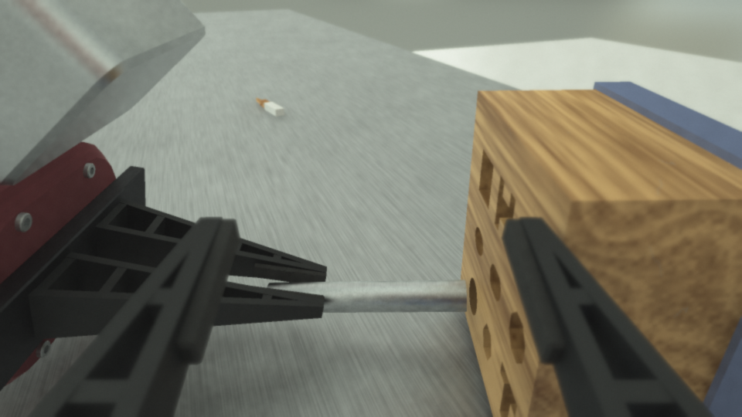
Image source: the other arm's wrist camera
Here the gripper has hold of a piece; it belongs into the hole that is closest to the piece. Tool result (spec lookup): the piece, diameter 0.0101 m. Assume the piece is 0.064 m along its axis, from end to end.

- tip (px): (465, 295)
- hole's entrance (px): (472, 296)
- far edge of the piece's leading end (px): (464, 295)
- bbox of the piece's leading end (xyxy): [464, 279, 467, 311]
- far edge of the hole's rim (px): (469, 296)
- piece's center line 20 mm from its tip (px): (402, 296)
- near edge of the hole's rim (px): (476, 296)
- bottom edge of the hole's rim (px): (473, 315)
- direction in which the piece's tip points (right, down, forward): [0.99, -0.03, -0.11]
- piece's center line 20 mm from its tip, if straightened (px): (402, 296)
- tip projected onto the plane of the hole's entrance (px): (472, 295)
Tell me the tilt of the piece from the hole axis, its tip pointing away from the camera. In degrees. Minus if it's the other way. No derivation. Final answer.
-6
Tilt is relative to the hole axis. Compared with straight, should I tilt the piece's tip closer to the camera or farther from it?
Farther from the camera.
